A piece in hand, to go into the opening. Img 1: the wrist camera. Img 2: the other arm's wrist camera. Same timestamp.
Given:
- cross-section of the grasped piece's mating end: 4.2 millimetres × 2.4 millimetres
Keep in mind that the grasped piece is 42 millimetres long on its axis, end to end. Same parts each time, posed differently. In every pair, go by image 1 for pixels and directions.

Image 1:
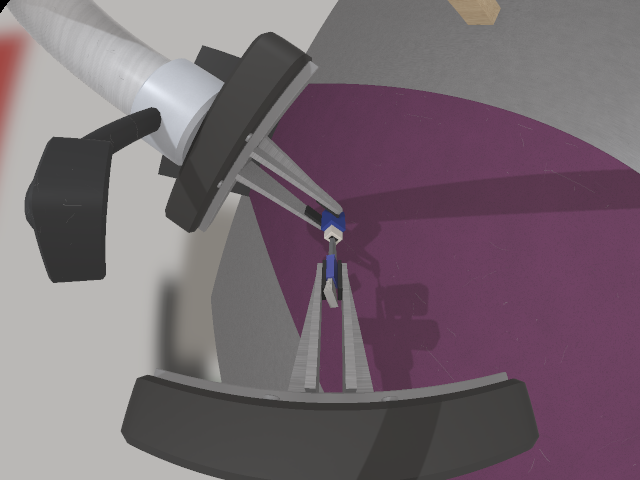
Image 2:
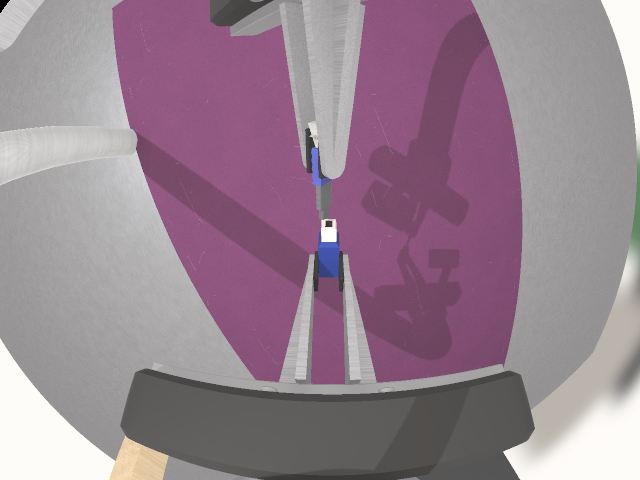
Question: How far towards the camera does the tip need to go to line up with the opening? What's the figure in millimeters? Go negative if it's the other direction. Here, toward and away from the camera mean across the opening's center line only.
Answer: -2.7
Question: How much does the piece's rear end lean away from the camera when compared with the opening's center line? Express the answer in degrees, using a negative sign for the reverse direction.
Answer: -1
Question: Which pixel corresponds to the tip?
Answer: (333, 240)
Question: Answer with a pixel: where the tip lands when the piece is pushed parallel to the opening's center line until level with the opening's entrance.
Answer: (333, 235)
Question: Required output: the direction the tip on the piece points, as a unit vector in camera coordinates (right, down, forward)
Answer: [0.04, -0.64, 0.77]
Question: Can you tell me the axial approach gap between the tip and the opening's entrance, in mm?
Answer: 4.7 mm

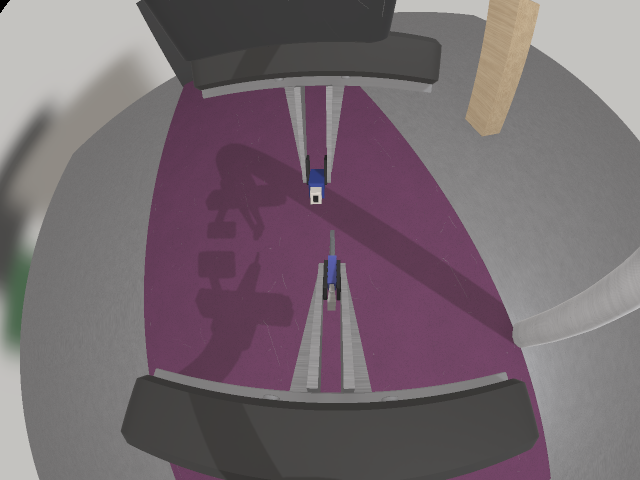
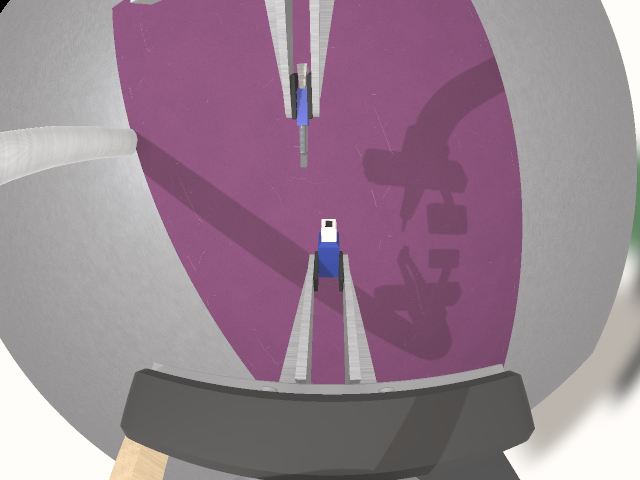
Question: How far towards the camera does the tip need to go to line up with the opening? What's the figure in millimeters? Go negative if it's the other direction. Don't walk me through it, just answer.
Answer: 3.5
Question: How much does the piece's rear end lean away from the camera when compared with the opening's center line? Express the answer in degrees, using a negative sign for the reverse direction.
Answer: 11
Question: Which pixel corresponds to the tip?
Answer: (332, 232)
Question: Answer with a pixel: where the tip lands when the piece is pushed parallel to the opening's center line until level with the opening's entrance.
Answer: (332, 204)
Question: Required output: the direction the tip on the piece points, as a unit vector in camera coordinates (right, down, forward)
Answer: [0.02, -0.84, 0.54]
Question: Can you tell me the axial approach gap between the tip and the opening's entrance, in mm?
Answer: 25.7 mm

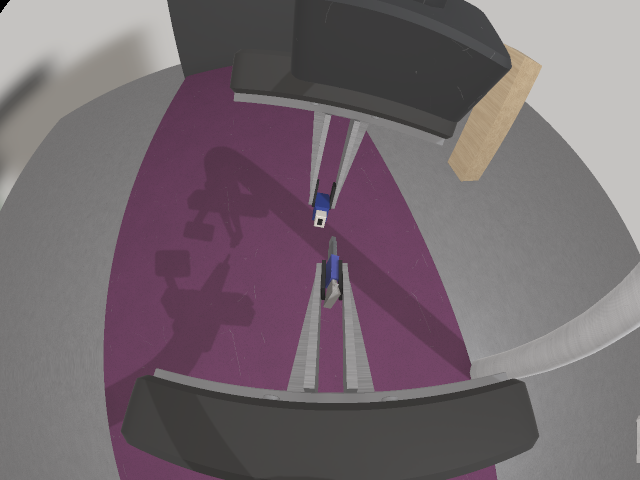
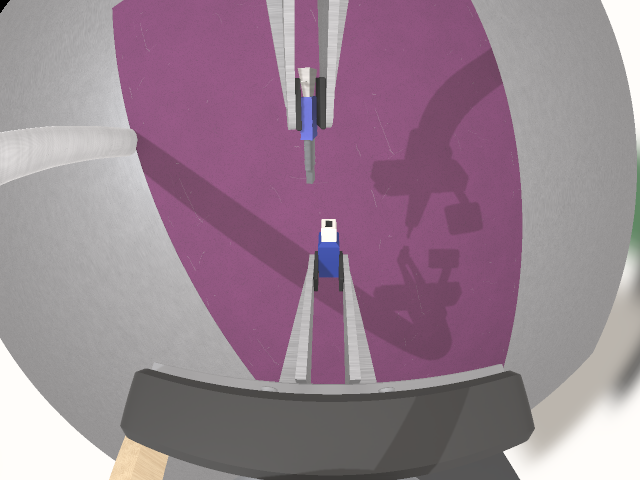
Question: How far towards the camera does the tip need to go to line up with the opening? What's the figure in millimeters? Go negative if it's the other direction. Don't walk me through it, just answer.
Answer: -5.4
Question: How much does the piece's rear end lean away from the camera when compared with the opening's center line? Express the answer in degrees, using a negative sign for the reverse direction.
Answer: 2
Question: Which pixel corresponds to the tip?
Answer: (332, 239)
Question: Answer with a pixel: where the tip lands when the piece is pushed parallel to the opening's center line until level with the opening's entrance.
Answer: (332, 215)
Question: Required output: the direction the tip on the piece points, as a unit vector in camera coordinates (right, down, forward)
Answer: [0.02, -0.67, 0.74]
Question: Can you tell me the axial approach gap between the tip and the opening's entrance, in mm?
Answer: 23.5 mm

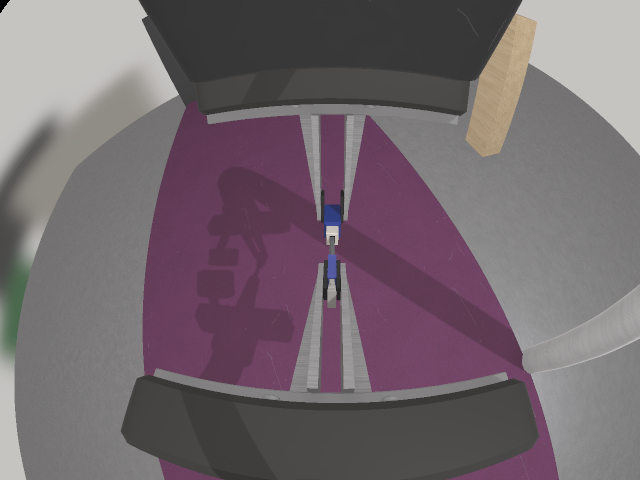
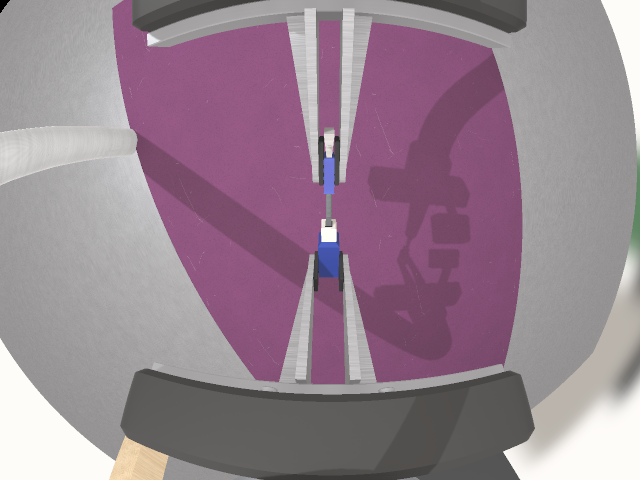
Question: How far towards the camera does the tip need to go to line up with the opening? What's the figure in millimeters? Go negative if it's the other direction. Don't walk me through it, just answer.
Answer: 0.0
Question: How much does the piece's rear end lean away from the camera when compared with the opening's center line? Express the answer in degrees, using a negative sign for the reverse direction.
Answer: 0
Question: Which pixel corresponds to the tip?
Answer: (332, 239)
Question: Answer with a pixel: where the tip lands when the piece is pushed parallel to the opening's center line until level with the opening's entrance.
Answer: (332, 239)
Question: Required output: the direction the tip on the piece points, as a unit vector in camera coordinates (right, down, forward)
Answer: [0.02, -0.65, 0.76]
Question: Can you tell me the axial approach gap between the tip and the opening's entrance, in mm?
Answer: 0.2 mm

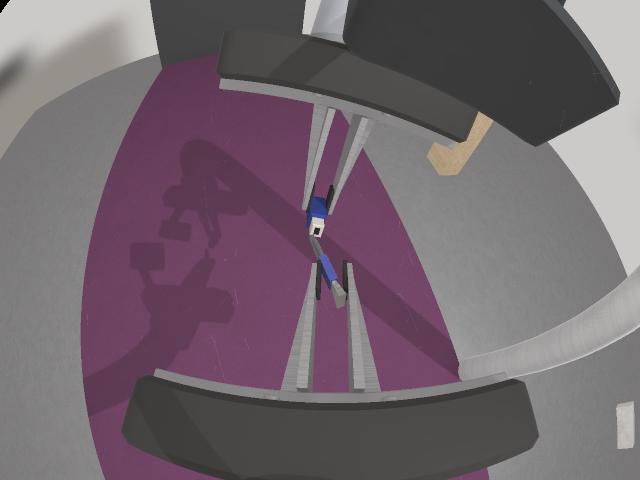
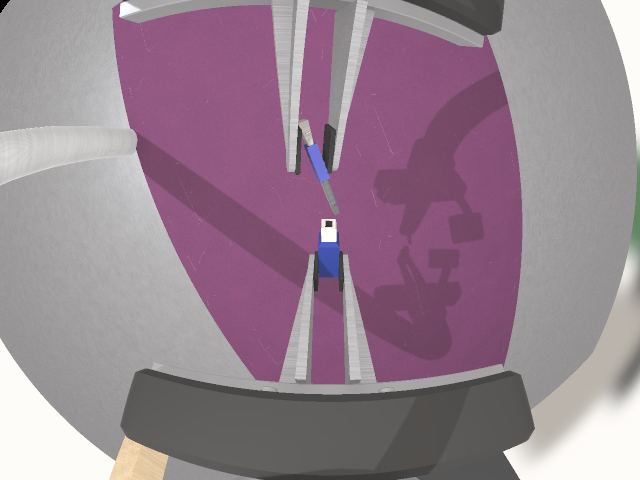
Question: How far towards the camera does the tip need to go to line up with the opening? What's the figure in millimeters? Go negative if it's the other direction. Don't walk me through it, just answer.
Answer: -1.0
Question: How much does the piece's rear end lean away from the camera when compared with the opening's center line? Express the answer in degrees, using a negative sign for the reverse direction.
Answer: 8
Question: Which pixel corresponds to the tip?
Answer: (311, 237)
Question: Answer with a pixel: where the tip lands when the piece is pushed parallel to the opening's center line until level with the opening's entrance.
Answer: (311, 230)
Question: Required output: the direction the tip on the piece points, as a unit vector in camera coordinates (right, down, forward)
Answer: [-0.36, -0.72, 0.59]
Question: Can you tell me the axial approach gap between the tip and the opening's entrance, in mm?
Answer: 6.1 mm
